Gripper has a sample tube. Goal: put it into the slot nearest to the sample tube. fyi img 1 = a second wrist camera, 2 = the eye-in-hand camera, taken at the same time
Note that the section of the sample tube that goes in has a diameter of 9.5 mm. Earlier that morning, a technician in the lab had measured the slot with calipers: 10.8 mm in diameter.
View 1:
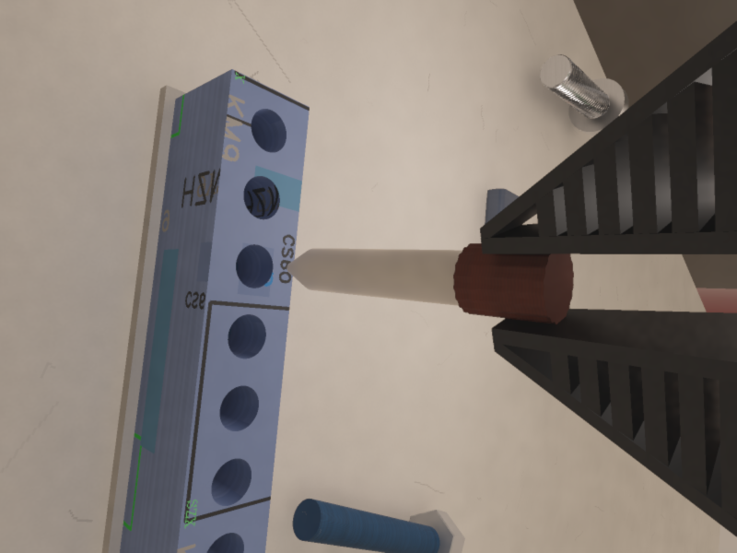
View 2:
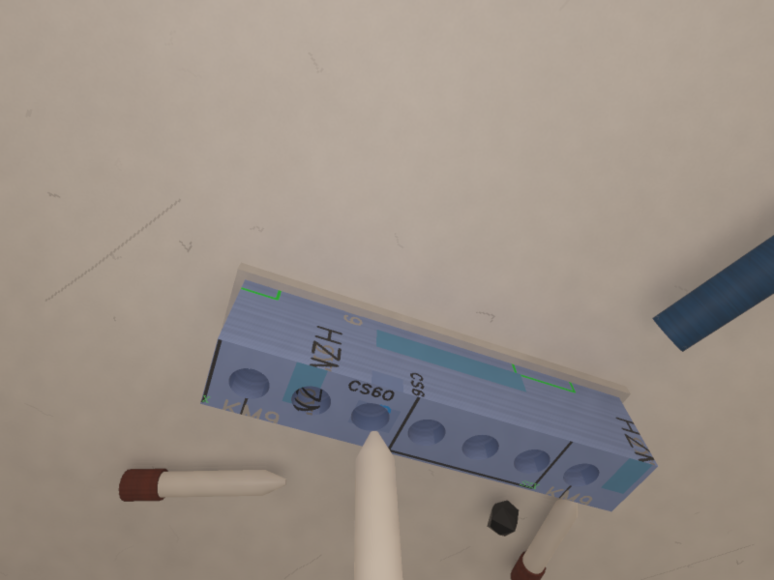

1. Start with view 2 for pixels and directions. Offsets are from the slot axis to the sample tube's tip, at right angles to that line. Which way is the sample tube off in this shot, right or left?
It's off to the right.

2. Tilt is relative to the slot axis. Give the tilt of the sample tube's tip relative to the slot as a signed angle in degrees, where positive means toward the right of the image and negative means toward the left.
-2°

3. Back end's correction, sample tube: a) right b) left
b

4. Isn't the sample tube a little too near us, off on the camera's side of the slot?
Yes

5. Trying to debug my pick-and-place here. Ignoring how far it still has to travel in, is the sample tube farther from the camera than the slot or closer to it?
Closer
